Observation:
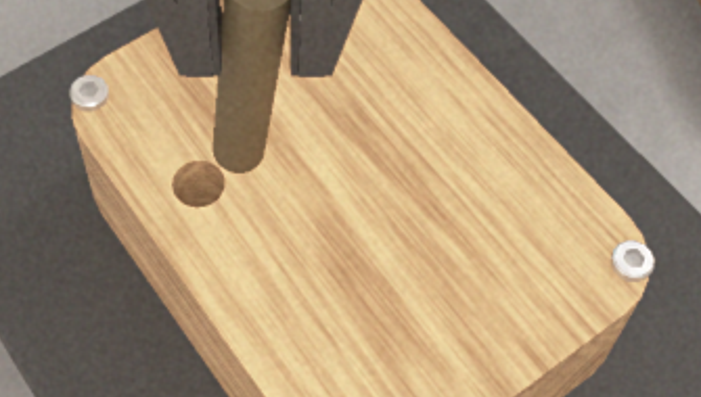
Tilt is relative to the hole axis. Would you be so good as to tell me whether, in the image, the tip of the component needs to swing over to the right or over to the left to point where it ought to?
It needs to swing 4° over to the right.
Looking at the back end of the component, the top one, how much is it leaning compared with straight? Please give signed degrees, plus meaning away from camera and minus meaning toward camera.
-9°
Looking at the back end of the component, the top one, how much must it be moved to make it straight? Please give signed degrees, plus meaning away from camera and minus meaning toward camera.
+9°
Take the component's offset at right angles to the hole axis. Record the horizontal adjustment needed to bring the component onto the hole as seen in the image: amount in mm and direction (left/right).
6.9 mm left
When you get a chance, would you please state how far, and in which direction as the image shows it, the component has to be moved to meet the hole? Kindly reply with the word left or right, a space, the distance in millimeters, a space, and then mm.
left 6.9 mm
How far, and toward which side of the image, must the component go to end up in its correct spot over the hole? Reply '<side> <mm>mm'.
left 6.9mm
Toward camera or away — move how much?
2.5 mm away from the camera.
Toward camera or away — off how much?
2.5 mm toward the camera.
